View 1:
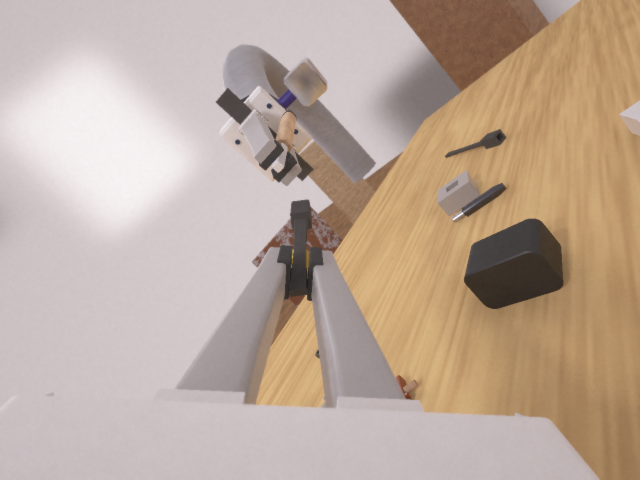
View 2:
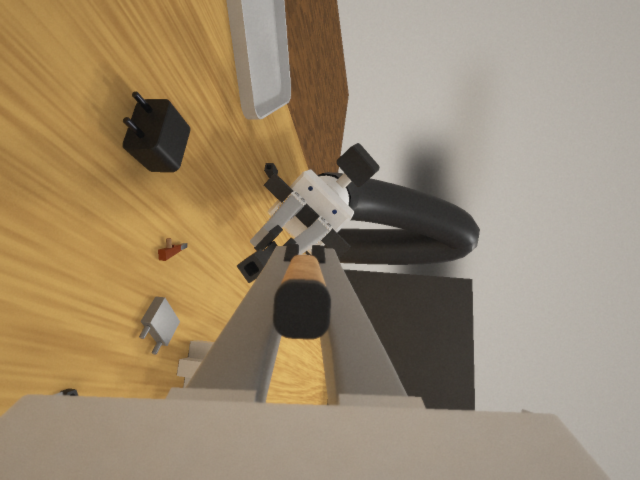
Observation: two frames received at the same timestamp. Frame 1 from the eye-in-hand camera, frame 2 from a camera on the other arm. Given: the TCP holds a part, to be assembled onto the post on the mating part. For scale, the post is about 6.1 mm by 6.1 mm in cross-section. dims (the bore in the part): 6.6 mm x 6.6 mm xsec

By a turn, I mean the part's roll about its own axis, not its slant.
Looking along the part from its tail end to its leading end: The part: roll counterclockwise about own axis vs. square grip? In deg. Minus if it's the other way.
12
